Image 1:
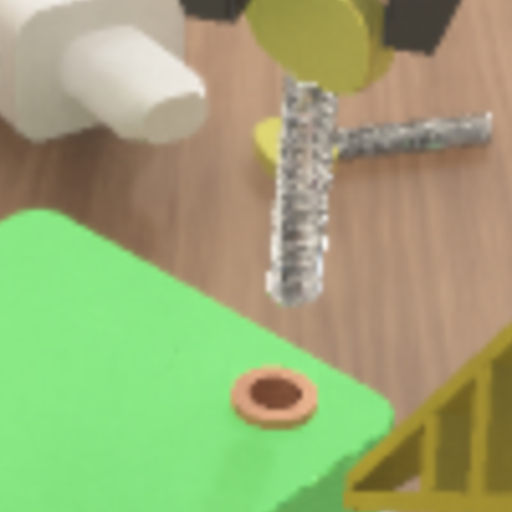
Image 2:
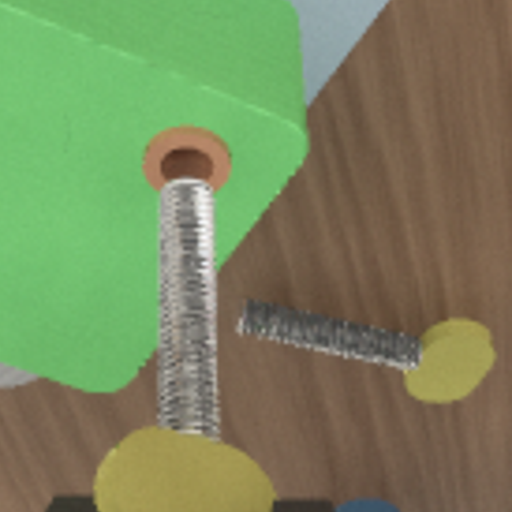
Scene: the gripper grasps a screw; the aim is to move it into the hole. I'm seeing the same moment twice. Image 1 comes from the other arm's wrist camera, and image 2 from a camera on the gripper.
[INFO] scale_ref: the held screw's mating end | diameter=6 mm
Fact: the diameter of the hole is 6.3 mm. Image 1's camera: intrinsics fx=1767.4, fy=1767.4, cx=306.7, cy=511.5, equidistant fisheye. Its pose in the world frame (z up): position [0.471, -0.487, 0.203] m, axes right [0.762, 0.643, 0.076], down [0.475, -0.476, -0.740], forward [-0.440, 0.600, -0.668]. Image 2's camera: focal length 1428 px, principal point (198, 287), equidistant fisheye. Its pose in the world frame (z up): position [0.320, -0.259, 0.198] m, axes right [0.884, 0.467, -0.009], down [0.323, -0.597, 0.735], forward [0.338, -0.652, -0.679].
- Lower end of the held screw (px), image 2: (187, 193)
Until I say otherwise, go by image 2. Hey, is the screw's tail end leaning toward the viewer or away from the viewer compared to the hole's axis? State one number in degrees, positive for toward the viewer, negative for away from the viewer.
-7
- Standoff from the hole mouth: 10.6 mm
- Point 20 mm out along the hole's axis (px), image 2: (184, 294)
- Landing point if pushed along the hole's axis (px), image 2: (188, 129)
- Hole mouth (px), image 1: (274, 393)
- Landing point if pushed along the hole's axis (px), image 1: (287, 364)
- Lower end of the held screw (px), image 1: (294, 292)
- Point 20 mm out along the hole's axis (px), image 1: (286, 251)
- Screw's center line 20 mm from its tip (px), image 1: (305, 155)
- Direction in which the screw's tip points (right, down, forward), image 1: [-0.07, 0.66, 0.75]
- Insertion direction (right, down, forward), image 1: [-0.08, 0.74, 0.67]
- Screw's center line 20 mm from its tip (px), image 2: (187, 348)
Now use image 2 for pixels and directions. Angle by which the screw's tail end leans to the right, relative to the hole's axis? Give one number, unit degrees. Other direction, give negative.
1
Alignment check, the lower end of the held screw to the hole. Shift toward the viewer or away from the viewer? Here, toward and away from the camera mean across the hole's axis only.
Away
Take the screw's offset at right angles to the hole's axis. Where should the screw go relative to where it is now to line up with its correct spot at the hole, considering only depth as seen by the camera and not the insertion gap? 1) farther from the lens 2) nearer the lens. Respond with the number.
1
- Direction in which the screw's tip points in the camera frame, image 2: [-0.01, -0.81, 0.59]
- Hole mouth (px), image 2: (186, 167)
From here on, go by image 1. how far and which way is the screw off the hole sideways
1.2 mm right
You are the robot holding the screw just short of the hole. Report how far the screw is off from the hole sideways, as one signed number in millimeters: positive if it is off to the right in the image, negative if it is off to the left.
+1.2 mm
